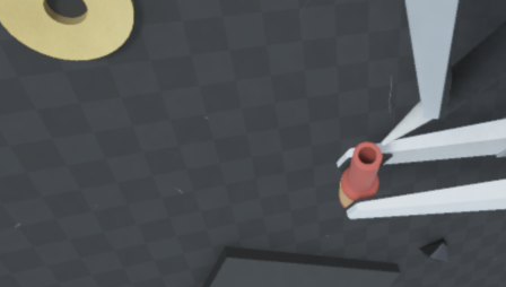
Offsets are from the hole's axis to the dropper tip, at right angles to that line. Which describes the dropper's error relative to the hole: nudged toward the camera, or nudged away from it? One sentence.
It's nudged toward the camera.
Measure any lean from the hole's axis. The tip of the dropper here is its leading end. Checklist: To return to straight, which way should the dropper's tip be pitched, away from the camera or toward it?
The tip should be pitched 7° away from the camera.
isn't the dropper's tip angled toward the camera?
yes
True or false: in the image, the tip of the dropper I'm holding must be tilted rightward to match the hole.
True
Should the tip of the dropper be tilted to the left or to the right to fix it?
The tip should be tilted to the right.
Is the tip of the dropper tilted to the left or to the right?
The tip is tilted to the left.
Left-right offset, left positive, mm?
-3.8 mm
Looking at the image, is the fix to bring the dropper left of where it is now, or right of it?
The fix is to bring it left.
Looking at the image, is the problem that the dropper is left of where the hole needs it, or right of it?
It's right of it.
